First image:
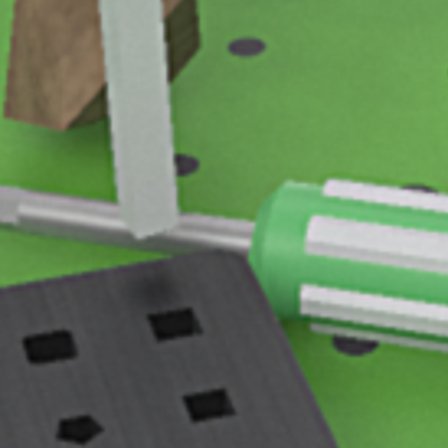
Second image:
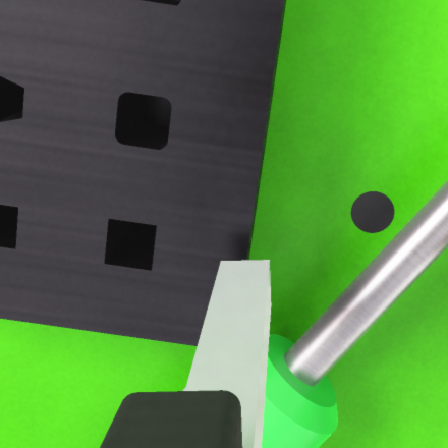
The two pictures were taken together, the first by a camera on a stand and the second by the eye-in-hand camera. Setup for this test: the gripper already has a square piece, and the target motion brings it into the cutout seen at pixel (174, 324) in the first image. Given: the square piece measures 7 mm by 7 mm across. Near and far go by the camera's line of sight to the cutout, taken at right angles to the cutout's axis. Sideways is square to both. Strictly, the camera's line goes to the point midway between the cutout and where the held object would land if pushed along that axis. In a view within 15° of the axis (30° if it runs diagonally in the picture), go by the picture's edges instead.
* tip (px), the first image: [149, 224]
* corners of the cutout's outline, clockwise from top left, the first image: [145, 315], [192, 306], [204, 334], [156, 342]
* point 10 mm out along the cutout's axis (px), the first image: [171, 270]
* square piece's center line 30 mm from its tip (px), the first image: [134, 57]
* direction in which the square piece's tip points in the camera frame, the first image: [0.08, 0.82, 0.56]
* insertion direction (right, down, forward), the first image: [0.06, 0.82, 0.57]
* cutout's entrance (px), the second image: [130, 244]
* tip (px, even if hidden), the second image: [246, 282]
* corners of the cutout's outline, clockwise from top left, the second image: [108, 218], [156, 225], [151, 270], [104, 263]
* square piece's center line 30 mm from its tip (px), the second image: [229, 383]
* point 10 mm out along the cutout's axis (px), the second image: [114, 268]
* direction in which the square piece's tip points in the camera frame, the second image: [0.00, -0.22, 0.98]
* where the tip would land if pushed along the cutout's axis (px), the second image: [249, 266]
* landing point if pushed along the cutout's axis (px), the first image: [151, 257]

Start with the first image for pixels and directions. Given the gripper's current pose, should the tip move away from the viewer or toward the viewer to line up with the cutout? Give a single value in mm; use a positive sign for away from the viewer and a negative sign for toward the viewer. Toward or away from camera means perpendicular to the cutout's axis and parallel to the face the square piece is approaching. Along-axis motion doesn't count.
-18.2

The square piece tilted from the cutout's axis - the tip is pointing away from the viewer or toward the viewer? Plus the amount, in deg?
0°

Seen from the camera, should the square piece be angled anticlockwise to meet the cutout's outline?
No

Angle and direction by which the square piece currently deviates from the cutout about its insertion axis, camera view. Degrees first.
10° counterclockwise

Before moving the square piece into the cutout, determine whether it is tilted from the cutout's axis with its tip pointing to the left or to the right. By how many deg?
right, 1°

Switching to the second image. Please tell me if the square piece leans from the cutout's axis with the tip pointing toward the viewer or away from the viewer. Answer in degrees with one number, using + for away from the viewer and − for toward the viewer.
1
